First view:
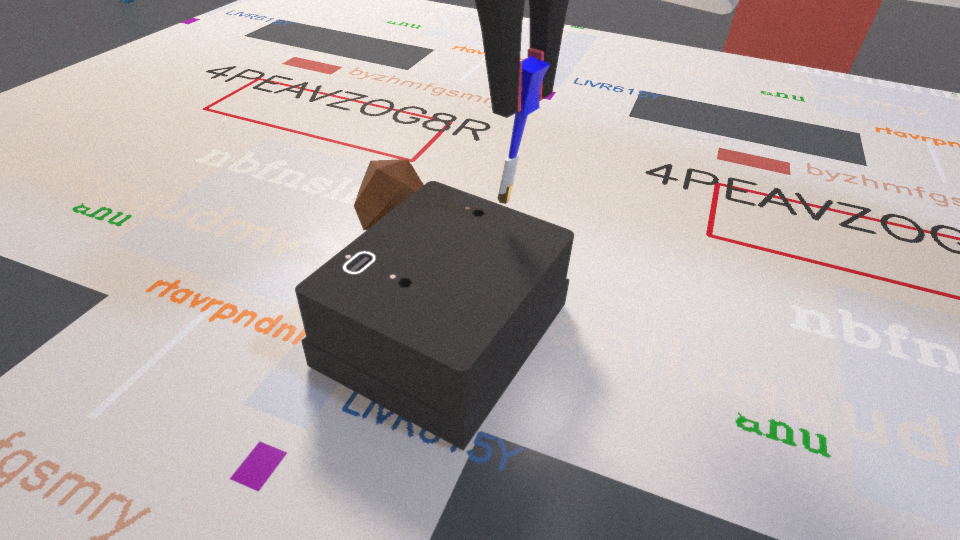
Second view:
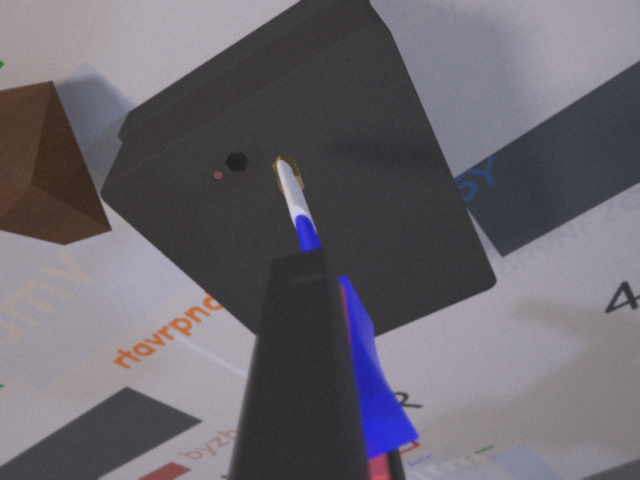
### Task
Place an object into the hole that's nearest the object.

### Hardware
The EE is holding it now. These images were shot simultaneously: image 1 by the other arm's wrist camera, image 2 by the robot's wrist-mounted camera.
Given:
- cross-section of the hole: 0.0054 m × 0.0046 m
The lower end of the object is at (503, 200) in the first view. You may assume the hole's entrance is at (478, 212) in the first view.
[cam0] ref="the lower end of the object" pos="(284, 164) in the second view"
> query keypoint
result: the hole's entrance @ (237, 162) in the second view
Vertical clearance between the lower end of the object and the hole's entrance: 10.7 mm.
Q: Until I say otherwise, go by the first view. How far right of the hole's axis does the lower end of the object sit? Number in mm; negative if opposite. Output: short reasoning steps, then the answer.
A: Tip at (503, 200), hole at (478, 212)
Gap along the axis ≈ 10.7 mm
Pushed straight in, it lands at (501, 222)
Its miss has a component of 23.9 px right
Scale that way ≈ 2.4 px/mm
Offset = 23.9 / 2.4 = 10.0 mm
Final answer: 10.0
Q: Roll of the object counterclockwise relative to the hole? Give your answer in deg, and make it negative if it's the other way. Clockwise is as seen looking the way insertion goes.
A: -7
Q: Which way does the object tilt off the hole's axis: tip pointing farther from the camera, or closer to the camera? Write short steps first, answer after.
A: If it were straight, the object would be seen about 56° from end-on
It's seen about 53° from end-on
Its back end leans 56 - 53 = 3° closer to the camera, so its tip points farther from the camera
Final answer: Farther
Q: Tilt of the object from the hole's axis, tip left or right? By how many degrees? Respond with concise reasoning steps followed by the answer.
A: Tip at (503, 200)
50 mm back along its center line: (528, 84)
If it were straight, that would be at (512, 78)
The difference has a component of 15.7 px right
At about 2.93 px/mm, that's 15.7 / 2.93 = 5.4 mm
Its back end leans asin(5.4 / 50) = 6° that way, so its tip points left
Final answer: 6° left
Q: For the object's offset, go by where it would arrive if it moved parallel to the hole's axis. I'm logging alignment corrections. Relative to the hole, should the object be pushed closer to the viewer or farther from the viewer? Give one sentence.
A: It should be pushed farther from the viewer.
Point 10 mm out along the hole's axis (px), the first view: (479, 192)
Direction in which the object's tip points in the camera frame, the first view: [-0.15, 0.70, 0.70]
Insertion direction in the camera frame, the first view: [-0.05, 0.75, 0.66]
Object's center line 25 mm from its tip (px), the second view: (309, 240)
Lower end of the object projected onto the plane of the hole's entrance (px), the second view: (282, 138)
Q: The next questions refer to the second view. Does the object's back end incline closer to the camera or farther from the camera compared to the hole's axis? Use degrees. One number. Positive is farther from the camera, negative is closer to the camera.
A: -4
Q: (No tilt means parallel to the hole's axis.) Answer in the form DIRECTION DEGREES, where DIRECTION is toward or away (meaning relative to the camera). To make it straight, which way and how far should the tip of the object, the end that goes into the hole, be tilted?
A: toward 4
